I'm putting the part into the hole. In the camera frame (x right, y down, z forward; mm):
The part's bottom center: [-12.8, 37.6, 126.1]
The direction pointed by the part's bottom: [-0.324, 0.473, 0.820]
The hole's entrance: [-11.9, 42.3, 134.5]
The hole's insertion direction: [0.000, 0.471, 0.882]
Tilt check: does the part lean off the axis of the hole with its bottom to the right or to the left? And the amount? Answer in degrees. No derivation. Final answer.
19° left
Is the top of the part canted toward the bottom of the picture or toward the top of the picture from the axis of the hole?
Up
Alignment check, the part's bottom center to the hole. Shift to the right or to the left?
Right
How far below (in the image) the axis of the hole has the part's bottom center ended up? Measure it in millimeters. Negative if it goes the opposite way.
0
